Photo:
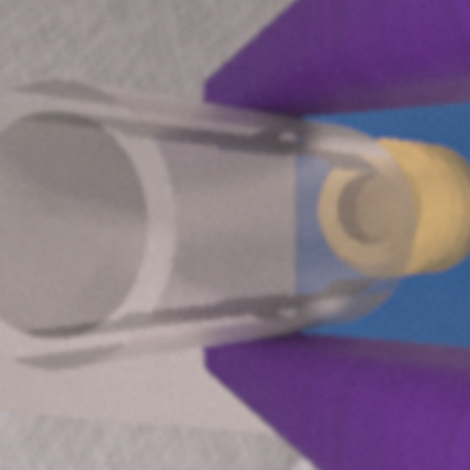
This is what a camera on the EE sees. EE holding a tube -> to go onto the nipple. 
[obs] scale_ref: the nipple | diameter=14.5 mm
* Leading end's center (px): [322, 224]
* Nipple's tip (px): [369, 208]
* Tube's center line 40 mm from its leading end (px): [83, 224]
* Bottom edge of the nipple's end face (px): [369, 263]
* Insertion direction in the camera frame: [0.46, -0.01, 0.89]
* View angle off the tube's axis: 23.7°
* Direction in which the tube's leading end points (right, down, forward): [0.46, 0.00, 0.89]
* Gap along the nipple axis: 11.9 mm
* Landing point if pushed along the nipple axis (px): [369, 223]
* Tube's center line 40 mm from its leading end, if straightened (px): [80, 230]
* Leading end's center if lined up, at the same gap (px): [321, 208]
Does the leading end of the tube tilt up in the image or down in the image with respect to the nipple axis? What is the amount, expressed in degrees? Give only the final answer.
Down, 0.6°
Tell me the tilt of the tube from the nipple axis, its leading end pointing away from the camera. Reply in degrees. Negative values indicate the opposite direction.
0.4
